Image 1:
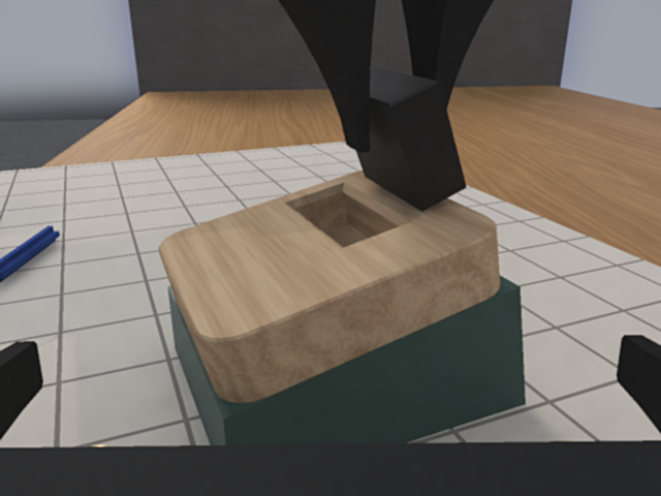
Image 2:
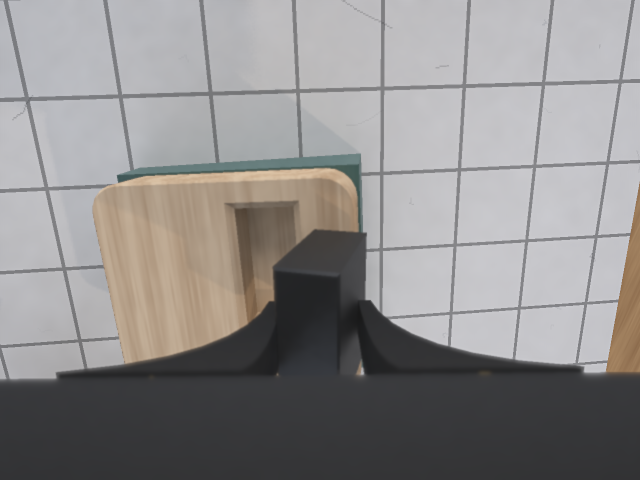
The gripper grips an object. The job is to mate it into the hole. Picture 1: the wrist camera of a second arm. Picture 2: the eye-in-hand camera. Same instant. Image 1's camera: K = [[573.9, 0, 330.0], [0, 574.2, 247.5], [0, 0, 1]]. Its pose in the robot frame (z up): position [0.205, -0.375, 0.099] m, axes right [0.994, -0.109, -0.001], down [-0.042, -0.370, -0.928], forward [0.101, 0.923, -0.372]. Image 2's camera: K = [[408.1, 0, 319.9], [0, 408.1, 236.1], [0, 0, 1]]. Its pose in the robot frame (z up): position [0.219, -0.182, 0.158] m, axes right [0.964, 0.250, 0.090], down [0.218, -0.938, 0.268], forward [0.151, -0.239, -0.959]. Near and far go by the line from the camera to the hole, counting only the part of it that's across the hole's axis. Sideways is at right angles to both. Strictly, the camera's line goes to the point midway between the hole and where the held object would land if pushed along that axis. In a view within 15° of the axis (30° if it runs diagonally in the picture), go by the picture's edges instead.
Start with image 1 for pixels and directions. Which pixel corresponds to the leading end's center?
(412, 183)

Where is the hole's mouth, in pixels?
(342, 211)

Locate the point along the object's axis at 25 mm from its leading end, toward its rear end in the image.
(386, 100)

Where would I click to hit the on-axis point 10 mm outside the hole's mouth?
(336, 178)

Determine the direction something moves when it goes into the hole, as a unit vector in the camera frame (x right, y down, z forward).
[0.18, 0.88, 0.44]

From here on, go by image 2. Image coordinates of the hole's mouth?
(268, 273)

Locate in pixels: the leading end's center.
(340, 290)

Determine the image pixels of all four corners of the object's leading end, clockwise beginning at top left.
(317, 230), (364, 234), (362, 347), (318, 341)

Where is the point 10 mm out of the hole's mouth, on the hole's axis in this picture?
(259, 287)

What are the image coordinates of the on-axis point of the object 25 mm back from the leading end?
(313, 336)

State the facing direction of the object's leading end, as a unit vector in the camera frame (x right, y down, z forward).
[0.28, -0.28, 0.92]

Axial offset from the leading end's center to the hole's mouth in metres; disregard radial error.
0.0029 m

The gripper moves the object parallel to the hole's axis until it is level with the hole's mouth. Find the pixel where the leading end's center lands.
(341, 286)

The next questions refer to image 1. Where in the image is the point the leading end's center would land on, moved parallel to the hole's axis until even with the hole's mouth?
(413, 192)

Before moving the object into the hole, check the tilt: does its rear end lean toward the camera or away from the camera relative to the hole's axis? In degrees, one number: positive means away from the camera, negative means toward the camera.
-4

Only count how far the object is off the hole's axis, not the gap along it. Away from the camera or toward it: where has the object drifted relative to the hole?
Away from it

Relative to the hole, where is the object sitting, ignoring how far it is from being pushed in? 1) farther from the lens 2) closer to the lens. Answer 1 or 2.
1

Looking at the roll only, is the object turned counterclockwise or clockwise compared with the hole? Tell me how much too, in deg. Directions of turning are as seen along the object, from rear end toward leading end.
clockwise, 3°

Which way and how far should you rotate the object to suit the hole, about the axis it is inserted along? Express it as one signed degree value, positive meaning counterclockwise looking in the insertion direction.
+3°

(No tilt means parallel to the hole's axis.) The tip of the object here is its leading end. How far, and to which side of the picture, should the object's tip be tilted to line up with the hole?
9° to the left
